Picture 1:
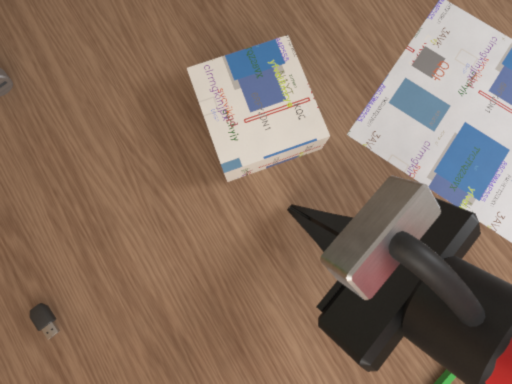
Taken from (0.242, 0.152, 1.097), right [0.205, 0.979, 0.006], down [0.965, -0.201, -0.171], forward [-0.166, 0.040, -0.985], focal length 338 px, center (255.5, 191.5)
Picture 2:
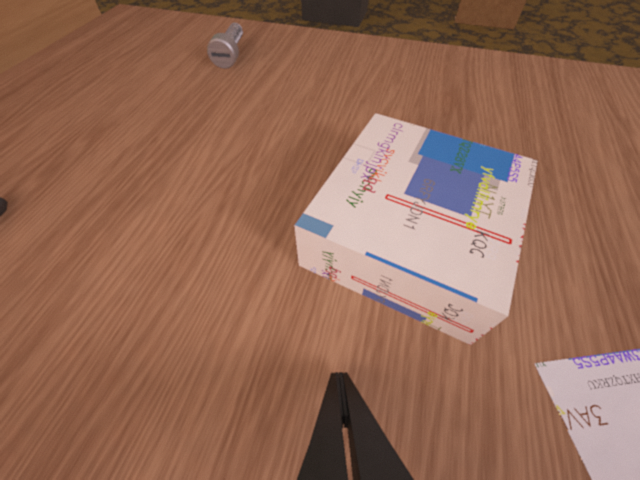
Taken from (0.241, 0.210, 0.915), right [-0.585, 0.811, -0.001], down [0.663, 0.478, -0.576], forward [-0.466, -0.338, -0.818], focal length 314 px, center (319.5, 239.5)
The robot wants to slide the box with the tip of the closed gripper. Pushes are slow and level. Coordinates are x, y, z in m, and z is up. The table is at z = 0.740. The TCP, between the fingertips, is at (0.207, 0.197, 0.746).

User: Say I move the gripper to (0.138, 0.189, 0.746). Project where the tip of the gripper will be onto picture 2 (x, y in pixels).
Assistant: (390, 271)

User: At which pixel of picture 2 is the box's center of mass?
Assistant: (416, 213)

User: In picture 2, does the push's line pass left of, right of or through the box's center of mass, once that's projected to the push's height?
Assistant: Through it

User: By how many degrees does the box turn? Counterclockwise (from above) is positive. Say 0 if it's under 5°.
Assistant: 0
